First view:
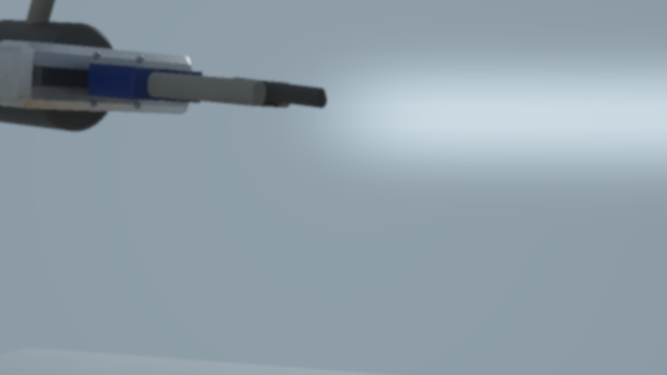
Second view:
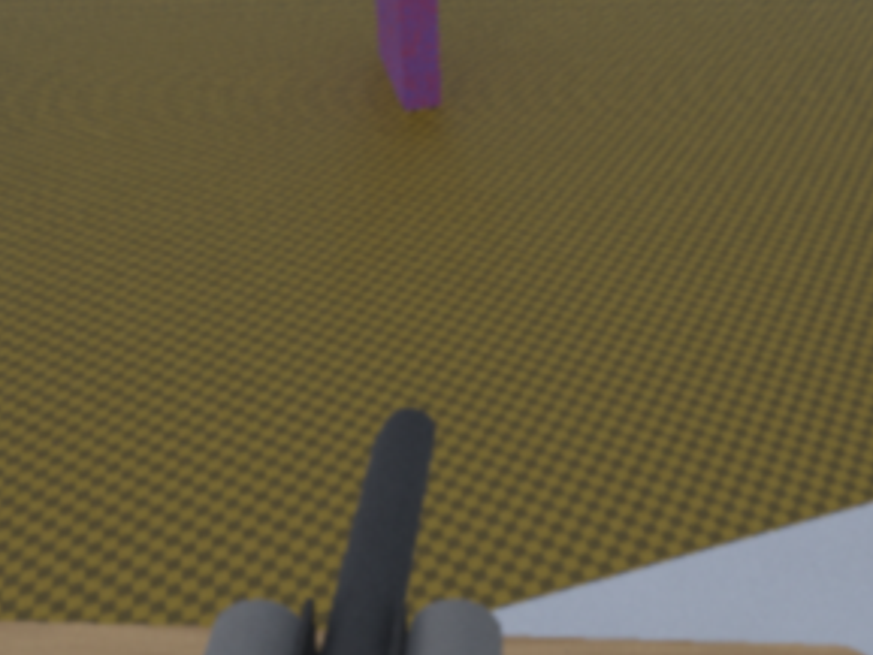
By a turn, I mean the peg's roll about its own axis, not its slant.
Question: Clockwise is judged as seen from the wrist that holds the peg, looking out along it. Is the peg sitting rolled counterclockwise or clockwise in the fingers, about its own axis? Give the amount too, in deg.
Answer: clockwise, 29 degrees
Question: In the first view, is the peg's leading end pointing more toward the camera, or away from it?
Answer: toward
